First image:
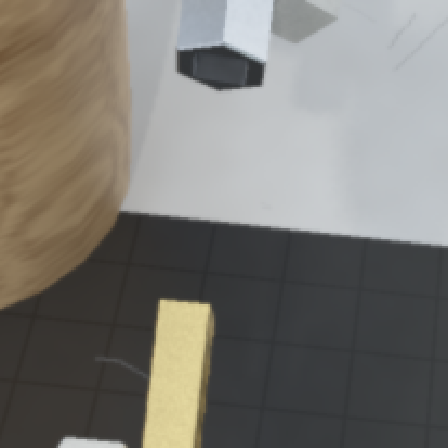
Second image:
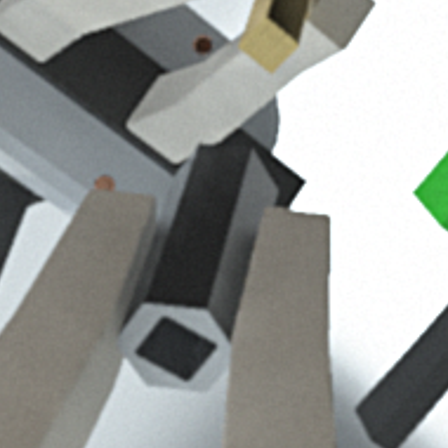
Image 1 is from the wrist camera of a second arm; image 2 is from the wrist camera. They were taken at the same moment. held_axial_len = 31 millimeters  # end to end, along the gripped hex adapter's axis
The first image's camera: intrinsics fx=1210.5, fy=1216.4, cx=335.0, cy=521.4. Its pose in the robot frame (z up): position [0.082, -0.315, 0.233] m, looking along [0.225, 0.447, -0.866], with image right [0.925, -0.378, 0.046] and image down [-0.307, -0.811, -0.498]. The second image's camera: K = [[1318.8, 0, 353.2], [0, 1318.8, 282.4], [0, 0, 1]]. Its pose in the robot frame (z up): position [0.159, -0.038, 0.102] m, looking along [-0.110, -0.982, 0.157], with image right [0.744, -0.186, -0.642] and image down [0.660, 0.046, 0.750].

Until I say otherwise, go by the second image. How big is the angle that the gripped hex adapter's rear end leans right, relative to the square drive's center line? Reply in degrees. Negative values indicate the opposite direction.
0
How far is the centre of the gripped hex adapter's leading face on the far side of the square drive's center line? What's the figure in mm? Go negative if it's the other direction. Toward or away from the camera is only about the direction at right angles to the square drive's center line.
+2.9
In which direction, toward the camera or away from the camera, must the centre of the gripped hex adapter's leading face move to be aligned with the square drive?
toward
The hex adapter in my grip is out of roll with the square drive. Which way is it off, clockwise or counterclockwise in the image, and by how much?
Counterclockwise, by 8°.
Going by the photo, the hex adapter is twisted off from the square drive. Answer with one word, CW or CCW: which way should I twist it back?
CW
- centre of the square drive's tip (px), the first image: [187, 310]
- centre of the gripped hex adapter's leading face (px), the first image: [220, 68]
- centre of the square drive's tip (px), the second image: [268, 46]
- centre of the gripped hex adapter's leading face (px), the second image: [225, 183]
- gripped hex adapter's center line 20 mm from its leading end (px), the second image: [195, 282]
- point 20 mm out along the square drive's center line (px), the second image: [246, 119]
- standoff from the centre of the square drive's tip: 30.9 mm
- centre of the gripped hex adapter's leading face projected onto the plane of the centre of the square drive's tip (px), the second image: [261, 63]
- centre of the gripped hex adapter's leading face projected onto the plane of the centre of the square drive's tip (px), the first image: [193, 304]
